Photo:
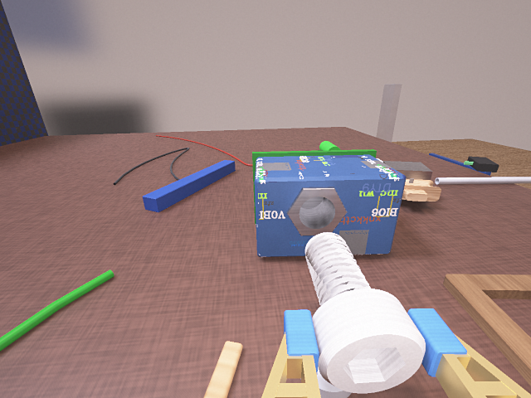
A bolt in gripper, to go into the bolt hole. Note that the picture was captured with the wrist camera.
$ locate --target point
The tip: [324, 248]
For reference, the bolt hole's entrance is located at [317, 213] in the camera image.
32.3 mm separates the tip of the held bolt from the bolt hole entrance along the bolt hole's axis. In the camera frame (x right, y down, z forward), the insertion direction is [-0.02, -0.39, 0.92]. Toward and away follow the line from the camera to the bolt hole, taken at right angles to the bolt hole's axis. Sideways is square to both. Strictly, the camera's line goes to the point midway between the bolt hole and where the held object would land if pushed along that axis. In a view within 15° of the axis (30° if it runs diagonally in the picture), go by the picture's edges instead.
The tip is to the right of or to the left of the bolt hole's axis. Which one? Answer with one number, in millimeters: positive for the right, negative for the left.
-4
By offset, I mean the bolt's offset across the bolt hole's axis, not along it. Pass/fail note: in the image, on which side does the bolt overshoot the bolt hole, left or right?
Left
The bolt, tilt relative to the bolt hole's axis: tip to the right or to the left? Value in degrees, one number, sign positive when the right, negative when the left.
-0.6
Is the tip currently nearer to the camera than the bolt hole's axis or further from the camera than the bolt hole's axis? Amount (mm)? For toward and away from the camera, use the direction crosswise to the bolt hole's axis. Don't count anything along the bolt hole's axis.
Further, 1 mm
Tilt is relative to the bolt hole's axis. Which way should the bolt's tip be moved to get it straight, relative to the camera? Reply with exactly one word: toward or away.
away
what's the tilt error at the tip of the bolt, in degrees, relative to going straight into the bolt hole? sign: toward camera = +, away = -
+3.1°
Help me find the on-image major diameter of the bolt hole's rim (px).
36 px
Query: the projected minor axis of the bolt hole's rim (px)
31 px
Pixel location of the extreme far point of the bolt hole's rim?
[323, 227]
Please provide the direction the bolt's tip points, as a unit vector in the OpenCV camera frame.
[-0.05, -0.43, 0.90]
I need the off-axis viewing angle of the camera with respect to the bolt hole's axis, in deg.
29.3°
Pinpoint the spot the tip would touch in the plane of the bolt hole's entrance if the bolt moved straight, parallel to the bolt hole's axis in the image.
[312, 217]
